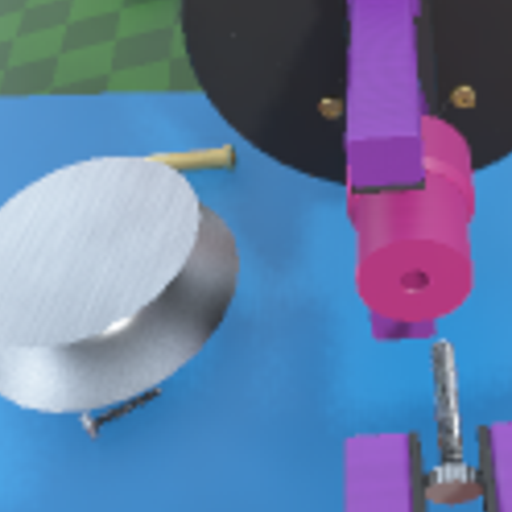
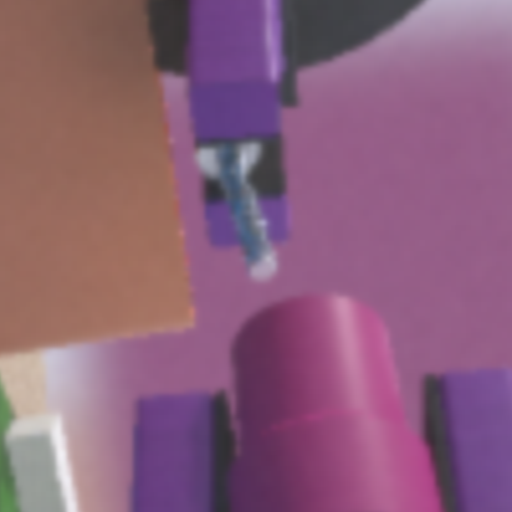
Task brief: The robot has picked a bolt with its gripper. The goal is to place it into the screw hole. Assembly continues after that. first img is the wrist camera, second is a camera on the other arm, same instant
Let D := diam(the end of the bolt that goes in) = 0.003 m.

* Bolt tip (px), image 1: (442, 346)
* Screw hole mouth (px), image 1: (414, 282)
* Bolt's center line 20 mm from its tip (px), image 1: (453, 485)
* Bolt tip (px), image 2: (262, 270)
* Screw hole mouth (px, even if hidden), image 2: (309, 348)
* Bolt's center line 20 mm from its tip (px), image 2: (226, 148)
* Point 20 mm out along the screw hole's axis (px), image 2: (288, 212)
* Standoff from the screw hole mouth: 9 mm
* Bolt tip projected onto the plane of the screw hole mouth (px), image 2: (270, 333)
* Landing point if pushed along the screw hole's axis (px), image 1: (438, 299)
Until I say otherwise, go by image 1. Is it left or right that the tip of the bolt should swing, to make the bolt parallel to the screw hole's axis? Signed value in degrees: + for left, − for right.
-1
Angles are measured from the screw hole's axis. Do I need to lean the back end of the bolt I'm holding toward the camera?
Yes.
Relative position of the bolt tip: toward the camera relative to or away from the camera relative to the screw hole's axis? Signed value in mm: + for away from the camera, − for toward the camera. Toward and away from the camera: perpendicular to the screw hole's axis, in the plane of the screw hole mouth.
4
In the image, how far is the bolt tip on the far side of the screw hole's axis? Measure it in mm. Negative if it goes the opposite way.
4
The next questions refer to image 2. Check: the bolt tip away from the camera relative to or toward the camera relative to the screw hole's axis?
Toward
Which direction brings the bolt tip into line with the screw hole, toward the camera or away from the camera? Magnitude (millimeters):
Away, 3 mm
